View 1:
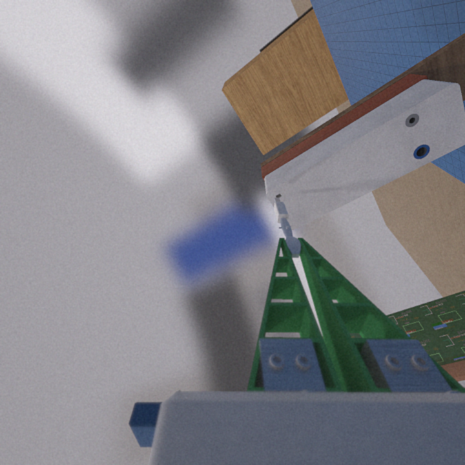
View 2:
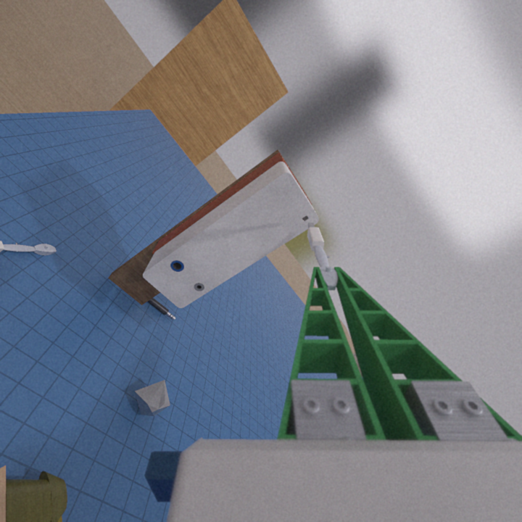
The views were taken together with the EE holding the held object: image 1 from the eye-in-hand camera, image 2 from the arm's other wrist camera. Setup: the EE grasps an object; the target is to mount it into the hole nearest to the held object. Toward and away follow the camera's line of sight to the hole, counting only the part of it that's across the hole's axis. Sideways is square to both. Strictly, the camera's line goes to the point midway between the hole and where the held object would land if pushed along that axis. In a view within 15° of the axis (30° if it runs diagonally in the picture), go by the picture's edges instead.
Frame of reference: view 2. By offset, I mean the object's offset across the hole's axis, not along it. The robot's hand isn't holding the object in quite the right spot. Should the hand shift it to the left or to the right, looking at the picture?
It should shift it to the left.
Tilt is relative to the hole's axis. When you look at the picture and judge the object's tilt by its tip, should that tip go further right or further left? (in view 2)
The tip should go further left.
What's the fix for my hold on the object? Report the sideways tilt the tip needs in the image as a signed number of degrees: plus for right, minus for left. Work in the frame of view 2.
-3°
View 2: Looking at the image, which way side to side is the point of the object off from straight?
Right
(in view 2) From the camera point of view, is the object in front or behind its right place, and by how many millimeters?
Behind, 2.1 mm
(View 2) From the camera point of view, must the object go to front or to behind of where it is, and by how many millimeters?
To front, 2.1 mm
